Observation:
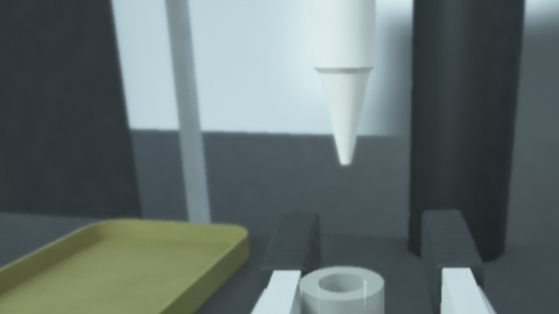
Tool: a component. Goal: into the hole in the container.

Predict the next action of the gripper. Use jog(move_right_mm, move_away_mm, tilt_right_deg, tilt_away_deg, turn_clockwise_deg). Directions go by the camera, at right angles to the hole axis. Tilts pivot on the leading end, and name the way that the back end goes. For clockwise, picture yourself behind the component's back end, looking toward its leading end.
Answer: jog(-1.1, 1.0, 0, 0, 0)
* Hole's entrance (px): (341, 282)
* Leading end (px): (346, 163)
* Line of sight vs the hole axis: 67°
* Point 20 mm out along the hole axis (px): (340, 177)
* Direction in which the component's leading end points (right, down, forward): [0.01, 0.94, 0.34]
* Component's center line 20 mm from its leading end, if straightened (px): (344, 40)
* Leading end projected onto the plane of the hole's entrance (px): (347, 284)
